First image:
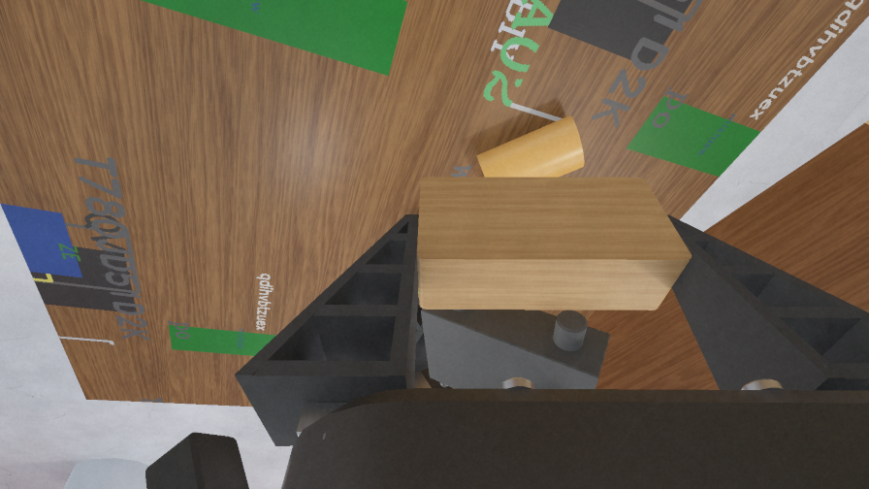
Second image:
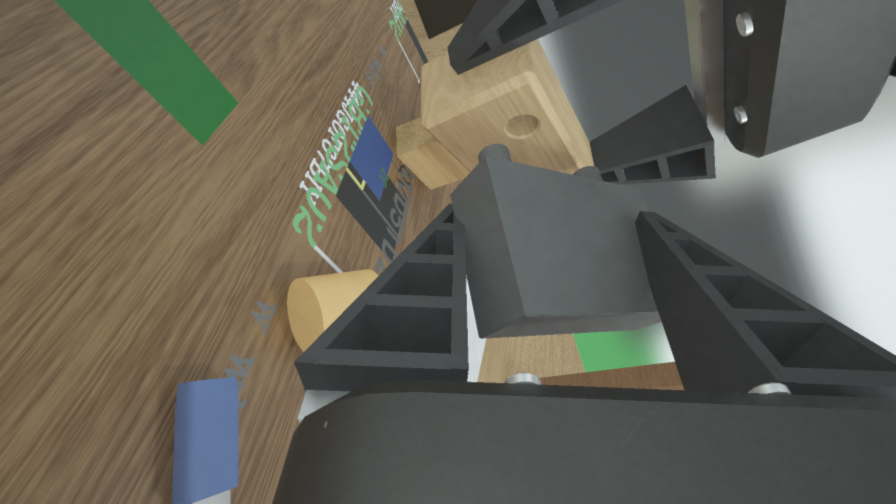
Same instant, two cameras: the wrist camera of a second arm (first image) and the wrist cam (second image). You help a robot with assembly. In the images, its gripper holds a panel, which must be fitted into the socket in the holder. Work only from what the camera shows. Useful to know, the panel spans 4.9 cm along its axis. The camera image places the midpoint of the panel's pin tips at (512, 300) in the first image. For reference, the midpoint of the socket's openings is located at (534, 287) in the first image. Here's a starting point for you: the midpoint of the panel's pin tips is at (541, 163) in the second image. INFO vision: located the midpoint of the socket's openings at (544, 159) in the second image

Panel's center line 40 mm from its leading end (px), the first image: (506, 376)
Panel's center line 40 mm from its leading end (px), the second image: (582, 291)
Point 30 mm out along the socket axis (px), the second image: (557, 247)
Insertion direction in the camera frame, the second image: [-0.03, -0.92, 0.39]
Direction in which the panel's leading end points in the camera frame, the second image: [-0.17, -0.90, 0.40]
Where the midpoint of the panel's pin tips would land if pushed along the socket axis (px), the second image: (539, 148)
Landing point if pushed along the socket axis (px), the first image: (514, 289)
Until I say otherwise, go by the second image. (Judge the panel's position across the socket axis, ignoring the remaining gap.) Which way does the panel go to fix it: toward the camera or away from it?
Away from the camera, 5.9 mm.
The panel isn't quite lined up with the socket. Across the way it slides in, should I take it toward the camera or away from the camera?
away
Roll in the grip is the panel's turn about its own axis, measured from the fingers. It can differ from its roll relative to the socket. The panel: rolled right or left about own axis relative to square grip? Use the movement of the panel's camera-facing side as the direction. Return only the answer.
Right
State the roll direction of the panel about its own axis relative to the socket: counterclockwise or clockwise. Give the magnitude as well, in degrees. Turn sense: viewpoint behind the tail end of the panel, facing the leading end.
Counterclockwise, 29°
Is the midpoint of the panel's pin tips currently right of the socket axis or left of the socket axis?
Left
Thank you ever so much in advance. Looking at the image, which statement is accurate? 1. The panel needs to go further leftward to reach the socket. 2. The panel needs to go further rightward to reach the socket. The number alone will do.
2
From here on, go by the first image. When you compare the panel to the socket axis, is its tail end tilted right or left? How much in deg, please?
Right, 6°
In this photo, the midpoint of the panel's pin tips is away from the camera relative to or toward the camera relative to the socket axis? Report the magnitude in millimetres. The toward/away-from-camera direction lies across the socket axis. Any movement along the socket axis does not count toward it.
Toward, 2.6 mm
